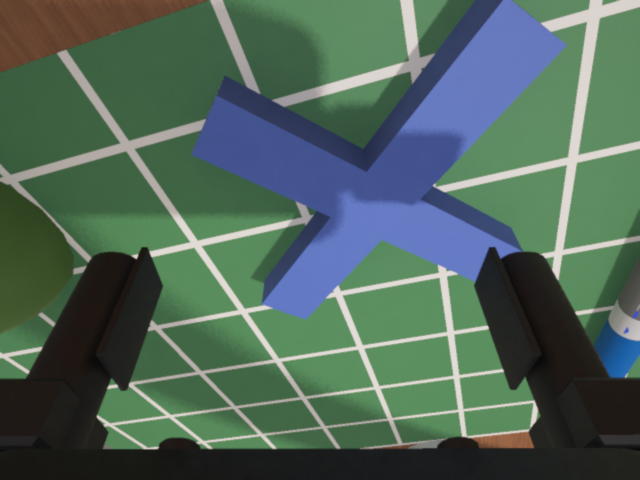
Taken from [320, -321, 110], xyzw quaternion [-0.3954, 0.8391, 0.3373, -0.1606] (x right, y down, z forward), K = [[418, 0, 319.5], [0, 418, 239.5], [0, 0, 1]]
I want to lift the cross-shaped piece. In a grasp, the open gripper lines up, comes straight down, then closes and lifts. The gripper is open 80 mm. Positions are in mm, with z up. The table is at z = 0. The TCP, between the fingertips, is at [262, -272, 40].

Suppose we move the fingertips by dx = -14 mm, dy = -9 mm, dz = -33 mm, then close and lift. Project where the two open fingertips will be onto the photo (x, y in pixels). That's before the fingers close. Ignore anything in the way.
[241, 200] and [497, 200]

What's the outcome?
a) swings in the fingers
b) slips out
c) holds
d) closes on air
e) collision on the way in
c

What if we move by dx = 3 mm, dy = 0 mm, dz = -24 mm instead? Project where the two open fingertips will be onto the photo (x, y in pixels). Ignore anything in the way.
[170, 199] and [452, 199]

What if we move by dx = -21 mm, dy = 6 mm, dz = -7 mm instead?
[209, 295] and [483, 294]

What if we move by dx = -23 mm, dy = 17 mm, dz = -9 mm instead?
[193, 308] and [452, 307]

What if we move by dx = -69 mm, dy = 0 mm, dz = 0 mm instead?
[329, 373] and [568, 373]

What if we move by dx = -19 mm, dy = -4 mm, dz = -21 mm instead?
[236, 244] and [499, 243]

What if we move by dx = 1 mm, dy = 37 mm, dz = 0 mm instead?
[74, 320] and [357, 319]

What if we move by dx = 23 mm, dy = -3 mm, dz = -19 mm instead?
[106, 155] and [429, 155]
